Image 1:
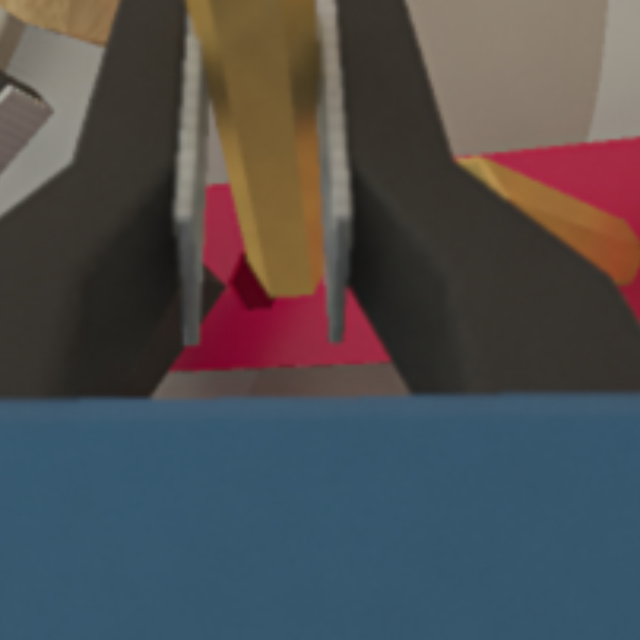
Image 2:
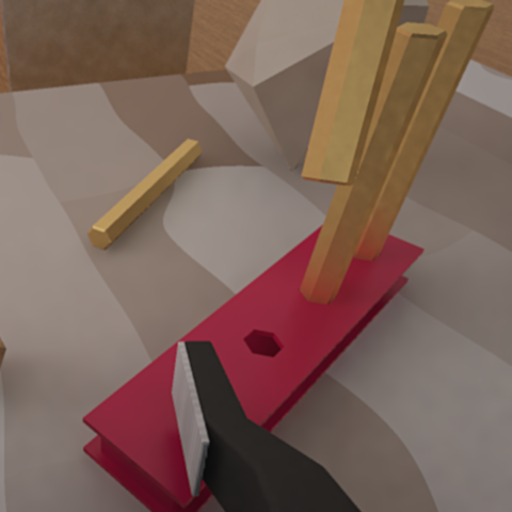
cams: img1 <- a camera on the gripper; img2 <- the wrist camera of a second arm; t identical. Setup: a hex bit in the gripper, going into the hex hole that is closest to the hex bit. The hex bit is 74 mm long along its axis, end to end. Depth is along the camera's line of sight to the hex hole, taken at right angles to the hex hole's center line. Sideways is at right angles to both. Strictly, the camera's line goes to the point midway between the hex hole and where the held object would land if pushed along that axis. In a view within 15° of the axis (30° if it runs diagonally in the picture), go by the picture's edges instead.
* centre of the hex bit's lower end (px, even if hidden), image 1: (290,261)
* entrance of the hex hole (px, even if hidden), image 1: (422,267)
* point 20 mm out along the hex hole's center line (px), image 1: (368,257)
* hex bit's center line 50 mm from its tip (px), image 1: (260,61)
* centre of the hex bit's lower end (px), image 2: (326,182)
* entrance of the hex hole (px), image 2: (263,342)
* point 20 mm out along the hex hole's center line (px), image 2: (285,277)
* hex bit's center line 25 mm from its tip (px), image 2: (367,27)
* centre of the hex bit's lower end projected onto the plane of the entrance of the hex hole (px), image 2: (270,347)
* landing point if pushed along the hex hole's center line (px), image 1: (422,281)

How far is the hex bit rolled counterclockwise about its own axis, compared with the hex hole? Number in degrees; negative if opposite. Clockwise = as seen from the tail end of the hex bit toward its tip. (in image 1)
+3

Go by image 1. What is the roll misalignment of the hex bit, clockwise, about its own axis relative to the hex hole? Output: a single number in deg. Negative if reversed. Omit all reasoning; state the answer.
-3

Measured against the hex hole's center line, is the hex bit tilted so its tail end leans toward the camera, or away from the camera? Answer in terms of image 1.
toward

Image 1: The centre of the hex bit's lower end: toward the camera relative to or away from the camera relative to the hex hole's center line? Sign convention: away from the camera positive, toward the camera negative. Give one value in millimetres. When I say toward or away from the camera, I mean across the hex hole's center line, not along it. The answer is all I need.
0

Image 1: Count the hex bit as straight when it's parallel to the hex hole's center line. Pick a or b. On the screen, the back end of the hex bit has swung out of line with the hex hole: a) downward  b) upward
b

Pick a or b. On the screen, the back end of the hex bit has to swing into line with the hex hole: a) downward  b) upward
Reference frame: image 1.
a
